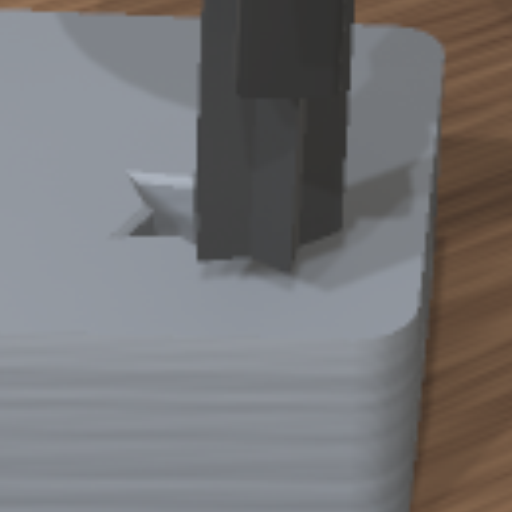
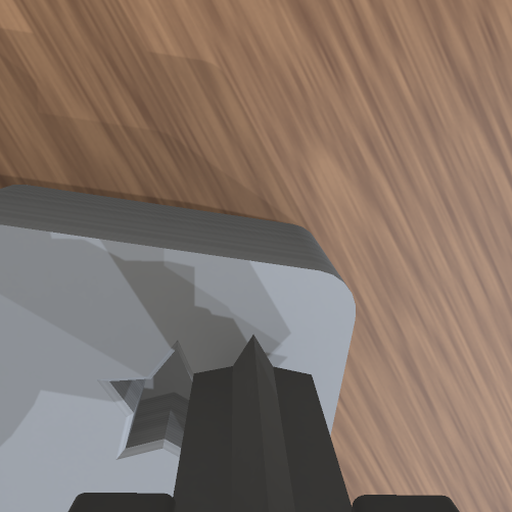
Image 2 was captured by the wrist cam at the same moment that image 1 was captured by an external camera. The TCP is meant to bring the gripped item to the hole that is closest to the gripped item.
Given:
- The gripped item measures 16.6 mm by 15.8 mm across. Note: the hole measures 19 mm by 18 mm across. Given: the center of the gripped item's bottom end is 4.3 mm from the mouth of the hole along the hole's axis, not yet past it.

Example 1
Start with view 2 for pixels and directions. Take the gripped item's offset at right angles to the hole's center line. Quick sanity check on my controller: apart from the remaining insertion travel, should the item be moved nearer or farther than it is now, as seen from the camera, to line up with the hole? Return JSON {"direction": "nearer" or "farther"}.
{"direction": "farther"}
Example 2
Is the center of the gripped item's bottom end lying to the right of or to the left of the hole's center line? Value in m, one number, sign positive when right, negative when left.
0.0121
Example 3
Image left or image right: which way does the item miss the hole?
Image right
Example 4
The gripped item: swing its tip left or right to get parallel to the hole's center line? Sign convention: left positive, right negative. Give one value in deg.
0
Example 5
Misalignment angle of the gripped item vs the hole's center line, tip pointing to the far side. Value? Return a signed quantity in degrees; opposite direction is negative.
1
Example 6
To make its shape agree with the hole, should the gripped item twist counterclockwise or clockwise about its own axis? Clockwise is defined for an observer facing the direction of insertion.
Clockwise
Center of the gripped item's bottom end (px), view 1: [261, 234]
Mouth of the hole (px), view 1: [203, 206]
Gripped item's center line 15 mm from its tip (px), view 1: [266, 119]
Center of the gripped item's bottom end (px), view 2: [252, 391]
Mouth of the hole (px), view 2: [167, 411]
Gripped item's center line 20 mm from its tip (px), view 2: [258, 494]
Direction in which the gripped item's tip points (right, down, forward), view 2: [0.00, -0.18, 0.98]
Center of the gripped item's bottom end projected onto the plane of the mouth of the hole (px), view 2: [251, 376]
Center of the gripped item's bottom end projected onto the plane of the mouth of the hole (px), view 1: [260, 265]
